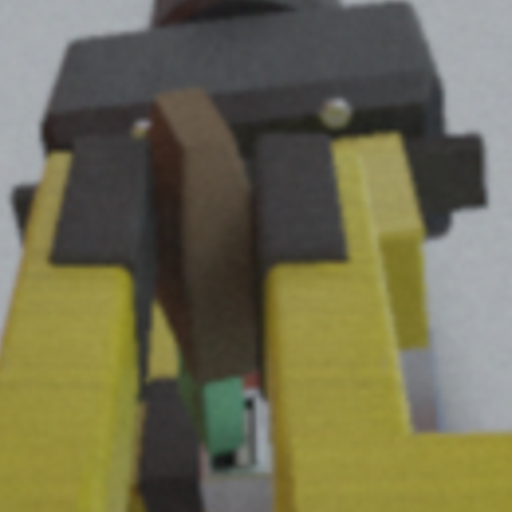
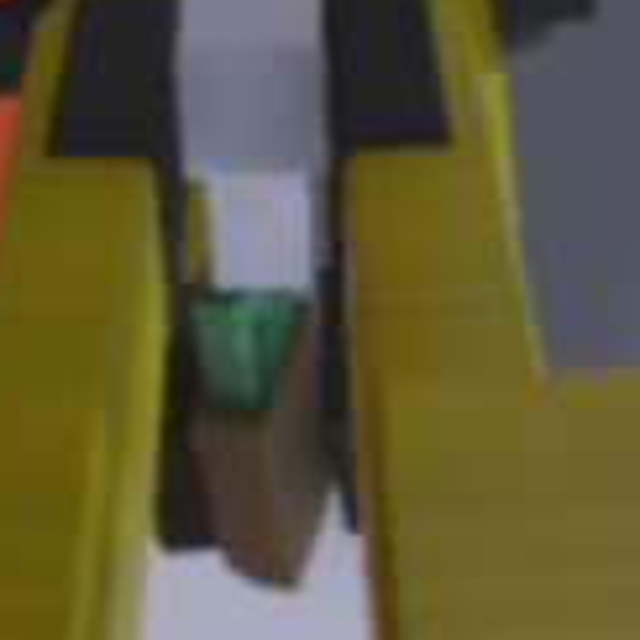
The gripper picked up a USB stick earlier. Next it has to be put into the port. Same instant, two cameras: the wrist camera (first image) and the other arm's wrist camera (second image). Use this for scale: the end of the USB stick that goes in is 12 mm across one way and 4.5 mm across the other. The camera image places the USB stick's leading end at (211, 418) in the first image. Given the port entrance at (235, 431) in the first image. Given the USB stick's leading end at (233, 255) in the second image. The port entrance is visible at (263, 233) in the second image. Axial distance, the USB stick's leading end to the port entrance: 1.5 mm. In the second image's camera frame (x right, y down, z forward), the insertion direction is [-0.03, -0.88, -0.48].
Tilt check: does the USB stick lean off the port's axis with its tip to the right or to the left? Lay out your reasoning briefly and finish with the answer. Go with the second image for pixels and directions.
Tip at (233, 255)
30 mm back along its center line: (278, 488)
If it were straight, that would be at (249, 494)
The difference has a component of 29.2 px to the right
At about 10.47 px/mm, that's 29.2 / 10.47 = 2.8 mm
Its rear end leans asin(2.8 / 30) = 5° that way, so its tip points to the left
Answer: left

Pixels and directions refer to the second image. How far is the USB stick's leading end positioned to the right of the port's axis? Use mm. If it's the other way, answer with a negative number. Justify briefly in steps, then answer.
Tip at (233, 255), port at (263, 233)
Gap along the axis ≈ 1.5 mm
Pushed straight in, it lands at (233, 241)
Its miss has a component of 30.4 px to the left
Scale that way ≈ 11.88 px/mm
Offset = 30.4 / 11.88 = 2.6 mm
Answer: -2.6

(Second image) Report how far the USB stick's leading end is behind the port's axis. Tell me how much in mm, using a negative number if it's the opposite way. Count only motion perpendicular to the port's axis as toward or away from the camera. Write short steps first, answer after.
Tip at (233, 255), port at (263, 233)
Gap along the axis ≈ 1.5 mm
Pushed straight in, it lands at (233, 241)
Its miss has a component of 6.5 px toward the viewer
Scale that way ≈ 7.39 px/mm
Offset = 6.5 / 7.39 = 0.9 mm
Answer: -0.9

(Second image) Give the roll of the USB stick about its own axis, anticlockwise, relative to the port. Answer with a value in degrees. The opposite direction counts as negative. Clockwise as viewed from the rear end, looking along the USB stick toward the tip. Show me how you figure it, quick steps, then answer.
Across its tip, its midline runs from (208, 252) to (259, 257)
Matched to the port, that would run from (207, 257) to (260, 252)
So it's rolled about 17° anticlockwise
Answer: 17

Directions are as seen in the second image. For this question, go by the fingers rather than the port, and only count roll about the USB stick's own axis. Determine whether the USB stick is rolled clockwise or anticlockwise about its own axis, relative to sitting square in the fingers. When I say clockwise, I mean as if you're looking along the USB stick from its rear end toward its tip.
anticlockwise
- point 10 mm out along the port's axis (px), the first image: (223, 363)
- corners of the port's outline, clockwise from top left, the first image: (213, 399), (256, 394), (259, 467), (212, 471)
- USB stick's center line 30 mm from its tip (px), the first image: (197, 194)
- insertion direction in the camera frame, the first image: [0.13, 0.89, 0.45]
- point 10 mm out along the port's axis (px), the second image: (267, 321)
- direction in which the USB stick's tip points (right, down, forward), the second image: [-0.12, -0.86, -0.49]
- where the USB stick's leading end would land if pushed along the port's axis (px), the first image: (213, 428)

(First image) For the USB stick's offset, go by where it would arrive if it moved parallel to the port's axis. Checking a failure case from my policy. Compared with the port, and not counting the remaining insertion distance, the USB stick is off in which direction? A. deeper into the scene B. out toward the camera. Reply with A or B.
A

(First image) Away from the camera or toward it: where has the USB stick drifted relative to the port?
Away from it
